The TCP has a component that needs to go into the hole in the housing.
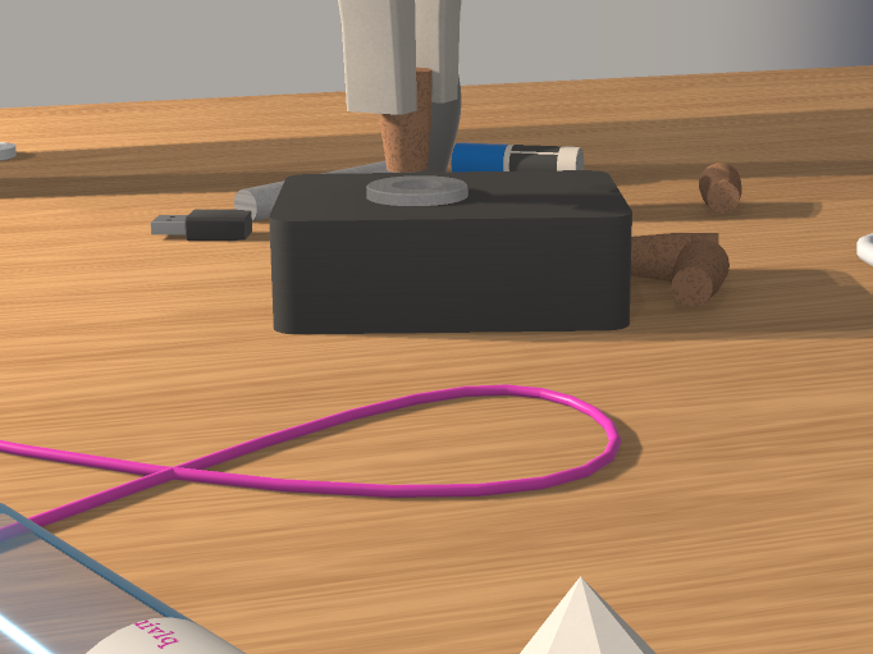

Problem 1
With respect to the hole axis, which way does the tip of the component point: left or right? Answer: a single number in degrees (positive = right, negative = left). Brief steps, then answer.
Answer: Tip at [407, 169]
10 mm back along its center line: [405, 132]
If it were straight, that would be at [406, 132]
The difference has a component of 0.6 px left
At about 3.67 px/mm, that's 0.6 / 3.67 = 0.2 mm
Its top leans asin(0.2 / 10) = 1° that way, so its tip points right
Answer: +1
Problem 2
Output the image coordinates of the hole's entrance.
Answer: [416, 184]
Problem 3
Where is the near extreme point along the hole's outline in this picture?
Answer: [417, 189]
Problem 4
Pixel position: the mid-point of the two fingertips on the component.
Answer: [403, 104]
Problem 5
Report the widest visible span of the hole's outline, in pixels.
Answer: 51 px
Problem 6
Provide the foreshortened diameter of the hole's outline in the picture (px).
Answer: 9 px
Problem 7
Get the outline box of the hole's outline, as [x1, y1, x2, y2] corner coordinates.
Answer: [391, 179, 442, 189]
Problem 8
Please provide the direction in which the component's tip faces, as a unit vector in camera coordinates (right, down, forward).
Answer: [0.03, 0.96, 0.27]
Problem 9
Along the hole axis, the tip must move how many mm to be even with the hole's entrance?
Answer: 4.8 mm
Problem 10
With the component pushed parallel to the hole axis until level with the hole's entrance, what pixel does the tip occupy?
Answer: [407, 186]
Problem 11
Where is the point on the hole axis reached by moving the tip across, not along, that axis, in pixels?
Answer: [416, 167]
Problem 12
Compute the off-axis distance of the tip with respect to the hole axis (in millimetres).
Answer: 3.8 mm
